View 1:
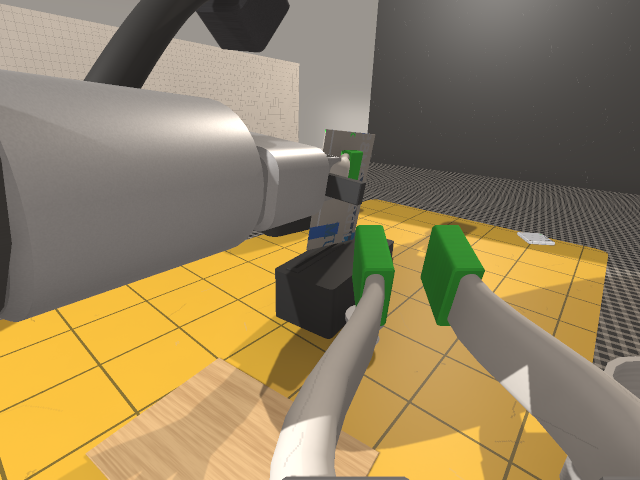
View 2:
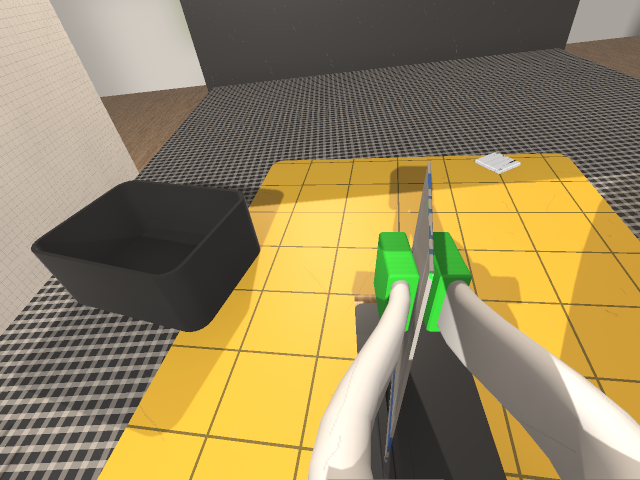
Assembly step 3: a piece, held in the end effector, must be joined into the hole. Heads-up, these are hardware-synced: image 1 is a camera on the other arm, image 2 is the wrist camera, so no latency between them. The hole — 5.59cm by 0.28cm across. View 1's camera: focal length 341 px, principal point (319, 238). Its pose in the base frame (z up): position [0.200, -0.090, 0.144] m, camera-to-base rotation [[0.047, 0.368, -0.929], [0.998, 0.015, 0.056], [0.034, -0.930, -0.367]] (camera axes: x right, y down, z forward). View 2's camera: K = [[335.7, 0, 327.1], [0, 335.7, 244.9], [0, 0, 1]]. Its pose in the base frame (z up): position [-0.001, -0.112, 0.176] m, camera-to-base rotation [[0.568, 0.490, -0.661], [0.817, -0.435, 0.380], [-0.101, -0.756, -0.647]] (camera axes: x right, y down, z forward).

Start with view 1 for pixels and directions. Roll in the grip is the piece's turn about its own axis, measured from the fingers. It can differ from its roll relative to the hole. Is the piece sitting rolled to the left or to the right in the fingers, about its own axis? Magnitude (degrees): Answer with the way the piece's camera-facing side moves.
Left, 13°

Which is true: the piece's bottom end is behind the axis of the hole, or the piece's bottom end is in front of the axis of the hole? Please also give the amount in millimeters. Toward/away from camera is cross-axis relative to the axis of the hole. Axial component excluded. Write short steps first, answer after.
View 1: tip at (331, 244), hole at (317, 254)
View 2: tip at (391, 390), hole at (394, 440)
Let g be the gap along the axis, d the offset away from view 1's camera, and s the offset to the right in view 1
s ≈ 10.3 mm
In view 1 it looks 8.3 mm out along the axis: 0.91 g + 0.41 d - 0.01 s = 8.3
In view 2 it looks -2.5 mm across the axis (right is positive): -0.69 d + 0.73 s = -2.5
Solving: g = 2.7 mm, d = 14.5 mm
=> Behind, 14.5 mm

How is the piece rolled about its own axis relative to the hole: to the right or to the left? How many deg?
Left, 12°

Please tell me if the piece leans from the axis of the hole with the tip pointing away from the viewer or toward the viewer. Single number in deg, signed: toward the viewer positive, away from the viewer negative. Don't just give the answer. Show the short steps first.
If it were straight, the piece would be seen about 68° from end-on
It's seen about 69° from end-on
Its rear end leans 69 - 68 = 1° away from the viewer, so its tip points toward the viewer
=> 1

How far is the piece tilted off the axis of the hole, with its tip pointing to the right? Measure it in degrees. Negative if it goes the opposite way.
-7

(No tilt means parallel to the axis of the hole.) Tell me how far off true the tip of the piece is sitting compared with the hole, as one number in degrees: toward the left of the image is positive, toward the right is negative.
7°
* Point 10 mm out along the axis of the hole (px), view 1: (318, 242)
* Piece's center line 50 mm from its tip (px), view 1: (343, 182)
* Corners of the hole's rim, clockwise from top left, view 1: (293, 267), (335, 242), (337, 243), (296, 268)
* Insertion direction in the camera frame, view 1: [-0.03, 0.93, 0.37]
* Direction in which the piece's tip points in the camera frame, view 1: [-0.16, 0.92, 0.36]
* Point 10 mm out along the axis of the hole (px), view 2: (395, 429)
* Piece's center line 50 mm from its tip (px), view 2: (409, 303)
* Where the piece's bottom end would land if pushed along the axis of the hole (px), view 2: (391, 393)
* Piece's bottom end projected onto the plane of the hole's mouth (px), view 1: (331, 247)
